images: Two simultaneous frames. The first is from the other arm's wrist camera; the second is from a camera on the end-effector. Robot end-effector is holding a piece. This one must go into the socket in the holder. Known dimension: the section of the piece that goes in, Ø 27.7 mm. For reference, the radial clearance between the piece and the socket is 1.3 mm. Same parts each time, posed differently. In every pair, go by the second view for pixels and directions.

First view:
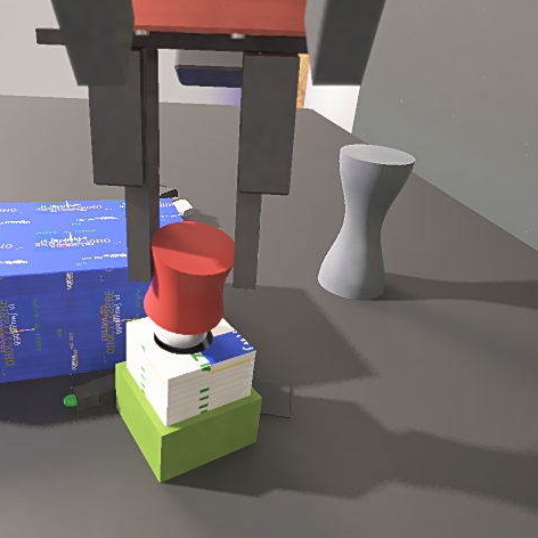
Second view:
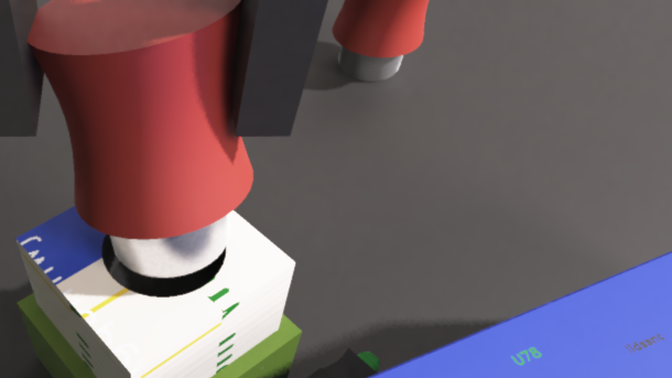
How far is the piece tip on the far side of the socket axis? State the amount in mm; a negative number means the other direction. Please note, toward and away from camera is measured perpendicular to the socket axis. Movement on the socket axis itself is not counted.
-1.1
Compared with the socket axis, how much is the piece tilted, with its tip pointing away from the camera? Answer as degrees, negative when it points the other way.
-10
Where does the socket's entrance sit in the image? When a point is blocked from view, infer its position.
(163, 247)

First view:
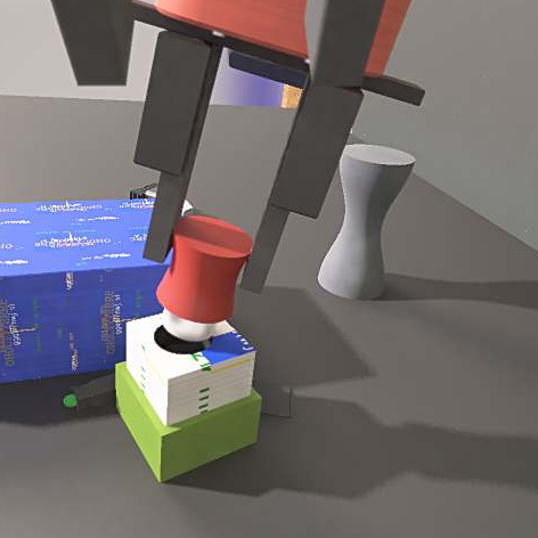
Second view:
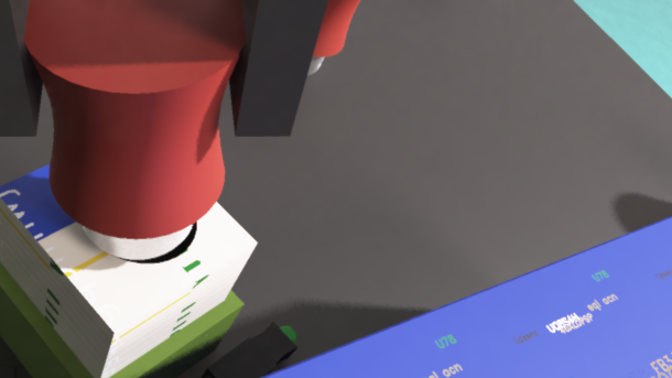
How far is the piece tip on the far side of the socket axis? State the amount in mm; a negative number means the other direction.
-4.4
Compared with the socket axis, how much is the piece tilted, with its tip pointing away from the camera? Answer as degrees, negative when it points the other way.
3
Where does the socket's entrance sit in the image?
(140, 215)
